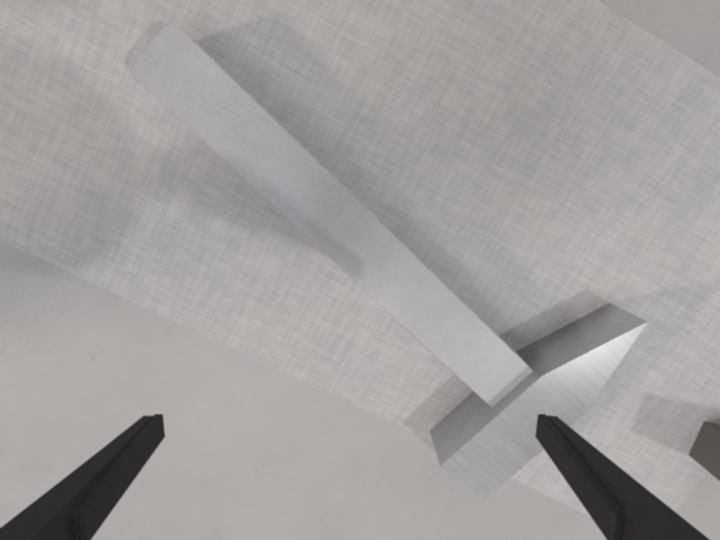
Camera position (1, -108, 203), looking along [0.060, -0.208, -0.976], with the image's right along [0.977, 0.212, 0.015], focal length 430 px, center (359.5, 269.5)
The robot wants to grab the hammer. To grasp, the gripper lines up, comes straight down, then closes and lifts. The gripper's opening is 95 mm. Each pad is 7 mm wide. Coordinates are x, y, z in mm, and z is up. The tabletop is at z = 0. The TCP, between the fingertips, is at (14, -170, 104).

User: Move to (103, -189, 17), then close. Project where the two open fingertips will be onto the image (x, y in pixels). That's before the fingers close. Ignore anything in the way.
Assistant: (427, 390) and (625, 391)

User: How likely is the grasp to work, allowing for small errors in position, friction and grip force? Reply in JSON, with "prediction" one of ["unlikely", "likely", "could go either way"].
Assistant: {"prediction": "could go either way"}

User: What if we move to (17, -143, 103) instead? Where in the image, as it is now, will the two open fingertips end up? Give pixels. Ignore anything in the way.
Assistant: (192, 328) and (579, 330)
